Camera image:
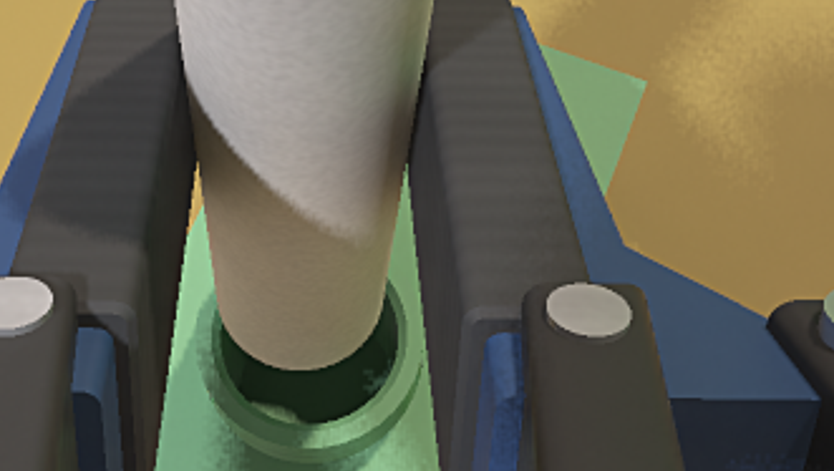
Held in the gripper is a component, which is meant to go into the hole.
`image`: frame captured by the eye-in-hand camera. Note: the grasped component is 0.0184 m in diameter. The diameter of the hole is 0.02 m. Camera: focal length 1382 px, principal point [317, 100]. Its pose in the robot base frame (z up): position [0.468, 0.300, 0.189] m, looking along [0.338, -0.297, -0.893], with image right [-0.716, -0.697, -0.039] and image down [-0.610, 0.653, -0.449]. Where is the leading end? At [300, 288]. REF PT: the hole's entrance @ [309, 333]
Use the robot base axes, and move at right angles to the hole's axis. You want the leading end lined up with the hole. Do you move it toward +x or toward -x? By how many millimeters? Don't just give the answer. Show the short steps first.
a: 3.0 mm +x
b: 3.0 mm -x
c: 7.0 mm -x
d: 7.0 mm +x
Move to the right ≈ 0.2 mm, along [-0.60, -0.80, 0.00]
Move further from the camera ≈ -3.6 mm, along [0.80, -0.60, 0.00]
x: 0.2 × -0.6 + -3.6 × 0.8 = -3.0 mm
Answer: b
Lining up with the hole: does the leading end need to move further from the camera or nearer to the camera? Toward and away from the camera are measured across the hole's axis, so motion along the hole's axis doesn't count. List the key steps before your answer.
Leading end at [300, 288], hole at [309, 333]
Gap along the axis ≈ 5.0 mm
Pushed straight in, it lands at [302, 303]
Its miss has a component of 30.6 px further from the camera
Scale that way ≈ 8.57 px/mm
Offset = 30.6 / 8.57 = 3.6 mm
Answer: Nearer
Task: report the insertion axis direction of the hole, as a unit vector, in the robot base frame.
[0.00, 0.00, -1.00]
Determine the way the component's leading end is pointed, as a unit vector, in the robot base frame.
[0.02, 0.06, -1.00]
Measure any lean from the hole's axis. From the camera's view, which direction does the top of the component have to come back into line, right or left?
Left
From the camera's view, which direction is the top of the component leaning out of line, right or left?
Right
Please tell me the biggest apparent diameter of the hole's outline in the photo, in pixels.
179 px
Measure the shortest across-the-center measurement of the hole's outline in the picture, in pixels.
172 px
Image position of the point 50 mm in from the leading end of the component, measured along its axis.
[303, 62]
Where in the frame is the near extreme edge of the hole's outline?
[322, 421]
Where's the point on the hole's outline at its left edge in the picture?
[220, 347]
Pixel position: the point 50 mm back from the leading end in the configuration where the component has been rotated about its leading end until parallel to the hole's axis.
[267, 77]
